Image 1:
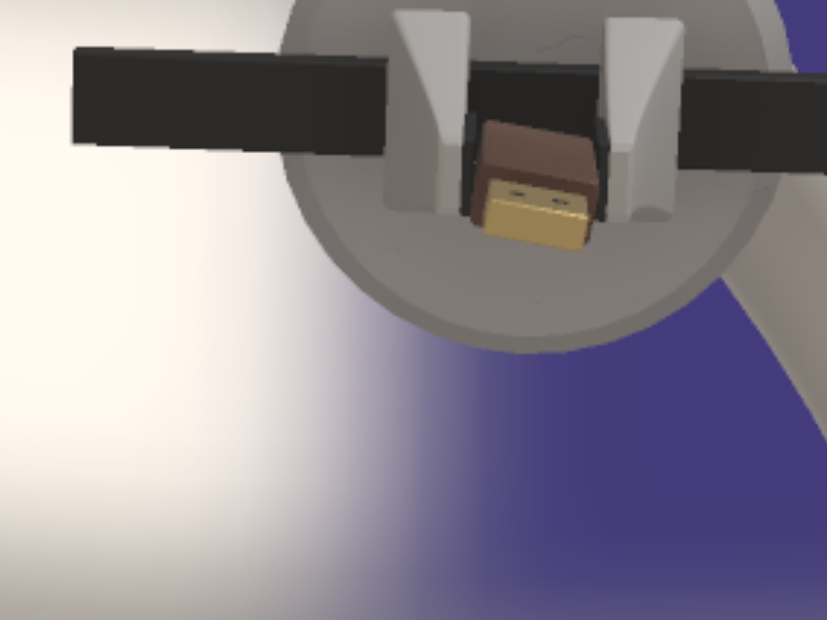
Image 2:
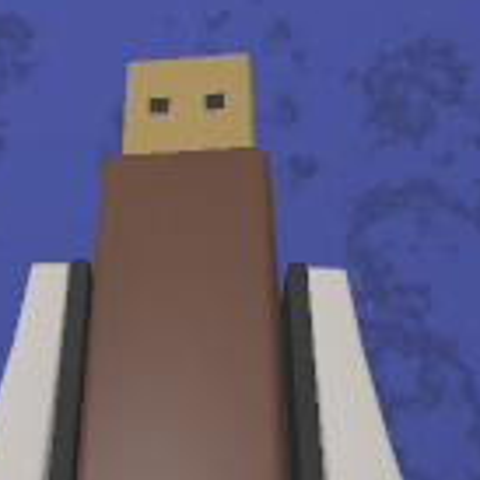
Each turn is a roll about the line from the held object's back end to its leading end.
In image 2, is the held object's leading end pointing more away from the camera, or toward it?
away

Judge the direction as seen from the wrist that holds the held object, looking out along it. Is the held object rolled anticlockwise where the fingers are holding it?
yes
